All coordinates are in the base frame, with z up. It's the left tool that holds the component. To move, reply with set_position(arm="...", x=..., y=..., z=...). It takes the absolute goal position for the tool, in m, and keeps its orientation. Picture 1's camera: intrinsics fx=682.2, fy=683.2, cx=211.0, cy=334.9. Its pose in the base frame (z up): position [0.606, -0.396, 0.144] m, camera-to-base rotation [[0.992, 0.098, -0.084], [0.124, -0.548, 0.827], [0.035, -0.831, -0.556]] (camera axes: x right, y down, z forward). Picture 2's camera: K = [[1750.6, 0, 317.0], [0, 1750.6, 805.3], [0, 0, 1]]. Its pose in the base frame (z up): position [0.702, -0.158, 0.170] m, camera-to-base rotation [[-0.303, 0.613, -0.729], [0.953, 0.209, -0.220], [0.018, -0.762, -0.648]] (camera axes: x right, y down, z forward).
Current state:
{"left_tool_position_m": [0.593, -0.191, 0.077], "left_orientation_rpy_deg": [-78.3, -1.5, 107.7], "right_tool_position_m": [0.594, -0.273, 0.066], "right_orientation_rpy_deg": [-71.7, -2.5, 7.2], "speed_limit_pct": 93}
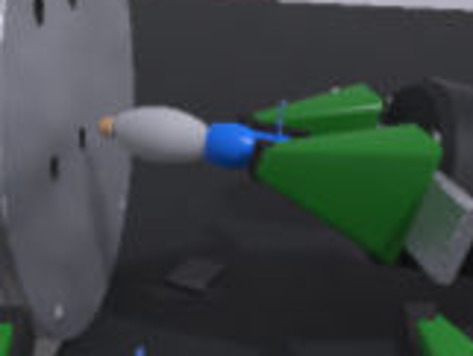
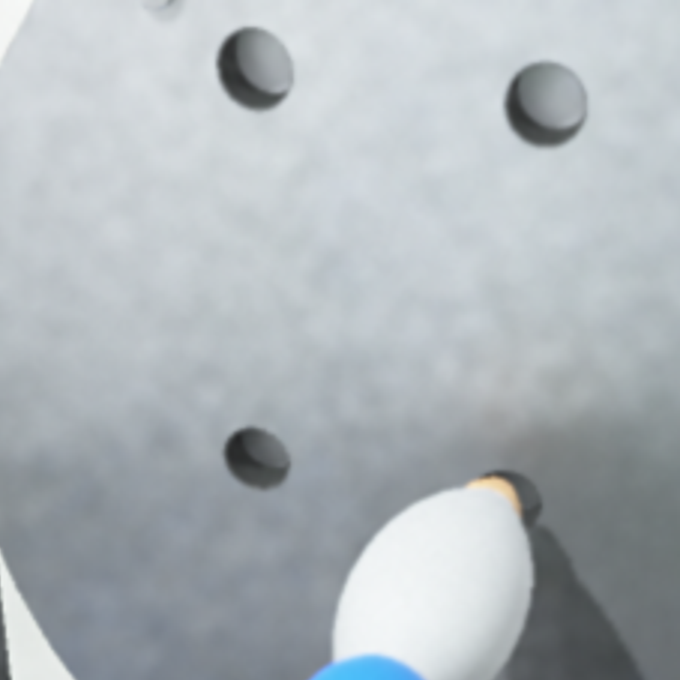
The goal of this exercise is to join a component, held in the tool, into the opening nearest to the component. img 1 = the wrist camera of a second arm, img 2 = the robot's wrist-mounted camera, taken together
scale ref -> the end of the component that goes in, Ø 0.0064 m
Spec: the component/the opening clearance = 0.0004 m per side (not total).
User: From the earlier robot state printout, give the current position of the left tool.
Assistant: [0.593, -0.191, 0.077]
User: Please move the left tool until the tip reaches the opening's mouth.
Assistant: set_position(arm="left", x=0.587, y=-0.191, z=0.073)
